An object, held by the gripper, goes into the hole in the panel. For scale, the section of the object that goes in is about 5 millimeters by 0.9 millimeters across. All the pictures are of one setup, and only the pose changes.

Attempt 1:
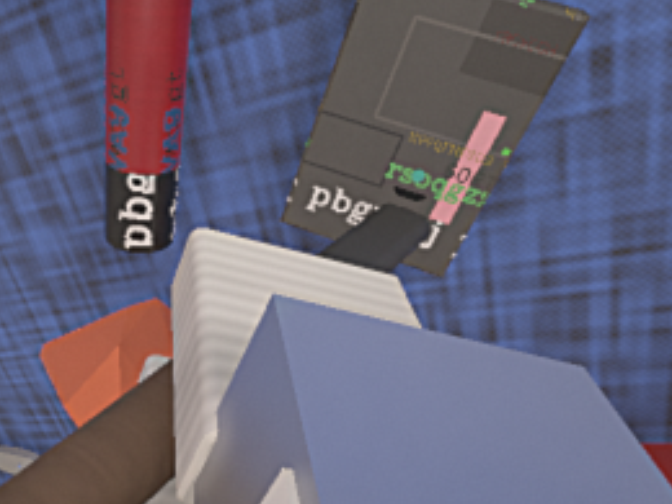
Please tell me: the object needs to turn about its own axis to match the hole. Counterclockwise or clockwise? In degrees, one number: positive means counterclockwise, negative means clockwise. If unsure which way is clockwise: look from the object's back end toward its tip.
-1
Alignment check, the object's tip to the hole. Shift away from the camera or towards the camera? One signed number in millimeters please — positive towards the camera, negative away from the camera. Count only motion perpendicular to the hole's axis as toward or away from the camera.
0.7
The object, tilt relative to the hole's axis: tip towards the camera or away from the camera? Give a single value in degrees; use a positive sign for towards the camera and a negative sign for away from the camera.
-3
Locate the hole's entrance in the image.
(408, 194)
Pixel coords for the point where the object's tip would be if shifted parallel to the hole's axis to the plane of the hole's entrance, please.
(416, 199)
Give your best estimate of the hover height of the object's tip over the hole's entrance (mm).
6.4

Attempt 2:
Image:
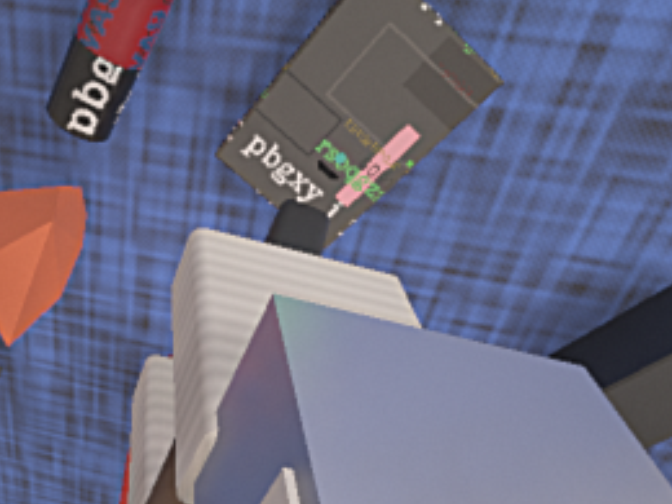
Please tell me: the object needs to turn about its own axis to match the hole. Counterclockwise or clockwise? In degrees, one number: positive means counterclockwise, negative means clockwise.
-20
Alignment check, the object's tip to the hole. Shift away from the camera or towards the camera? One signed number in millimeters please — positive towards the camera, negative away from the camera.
-0.4
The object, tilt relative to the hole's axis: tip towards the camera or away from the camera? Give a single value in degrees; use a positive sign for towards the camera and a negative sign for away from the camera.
-2
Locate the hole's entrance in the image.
(327, 171)
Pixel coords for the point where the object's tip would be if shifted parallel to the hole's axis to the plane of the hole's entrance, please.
(314, 168)
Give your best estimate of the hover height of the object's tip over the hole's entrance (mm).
19.7

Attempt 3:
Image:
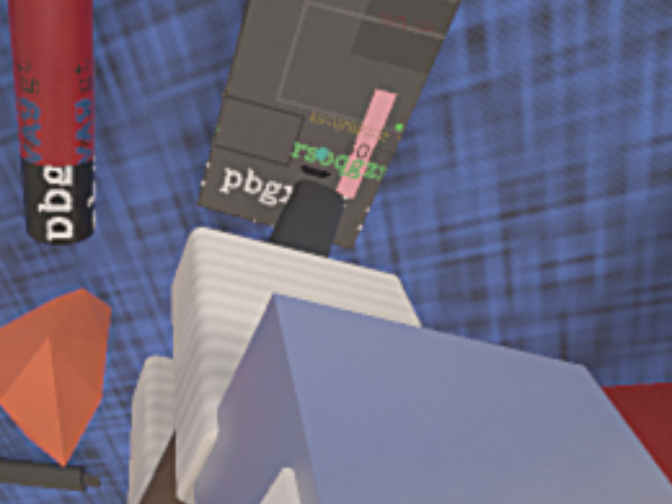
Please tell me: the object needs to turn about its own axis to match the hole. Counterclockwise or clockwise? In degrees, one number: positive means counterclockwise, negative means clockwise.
5
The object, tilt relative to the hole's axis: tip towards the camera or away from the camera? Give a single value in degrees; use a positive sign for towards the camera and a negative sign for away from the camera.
0
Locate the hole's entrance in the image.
(314, 172)
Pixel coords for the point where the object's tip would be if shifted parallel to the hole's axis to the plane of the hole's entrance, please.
(324, 173)
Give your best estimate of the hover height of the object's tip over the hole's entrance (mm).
6.3

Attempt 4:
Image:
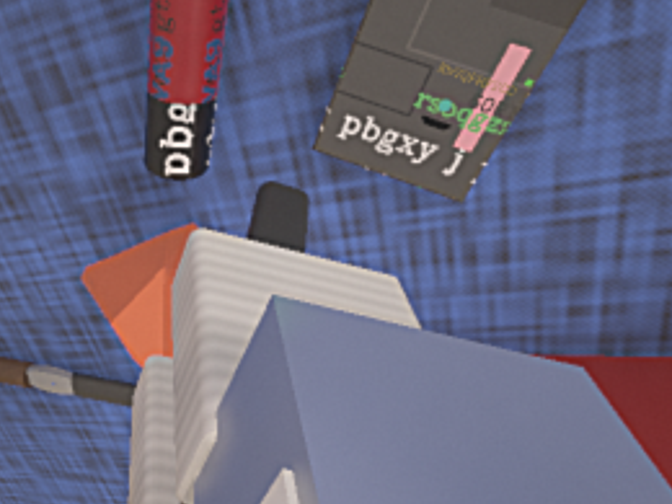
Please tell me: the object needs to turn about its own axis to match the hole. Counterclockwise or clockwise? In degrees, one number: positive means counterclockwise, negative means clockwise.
0
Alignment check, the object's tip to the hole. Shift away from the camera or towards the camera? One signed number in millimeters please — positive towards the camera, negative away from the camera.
7.5
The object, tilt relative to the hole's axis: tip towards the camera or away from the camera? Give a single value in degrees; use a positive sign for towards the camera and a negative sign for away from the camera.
-7
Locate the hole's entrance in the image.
(435, 123)
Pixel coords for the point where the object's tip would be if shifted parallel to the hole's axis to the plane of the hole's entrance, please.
(311, 133)
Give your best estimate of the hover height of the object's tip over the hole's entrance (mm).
22.6

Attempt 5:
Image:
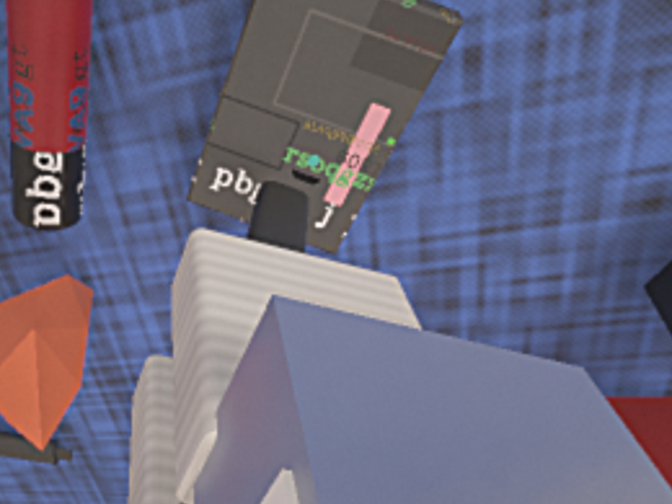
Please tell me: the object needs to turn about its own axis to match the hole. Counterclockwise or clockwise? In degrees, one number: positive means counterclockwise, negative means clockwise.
0
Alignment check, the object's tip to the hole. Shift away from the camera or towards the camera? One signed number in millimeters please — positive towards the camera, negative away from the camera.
-0.7
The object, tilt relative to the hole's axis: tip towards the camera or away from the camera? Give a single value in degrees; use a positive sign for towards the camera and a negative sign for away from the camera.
-3
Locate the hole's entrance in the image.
(305, 178)
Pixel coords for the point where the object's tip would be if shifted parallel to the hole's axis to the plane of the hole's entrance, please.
(287, 172)
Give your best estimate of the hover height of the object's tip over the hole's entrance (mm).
6.0
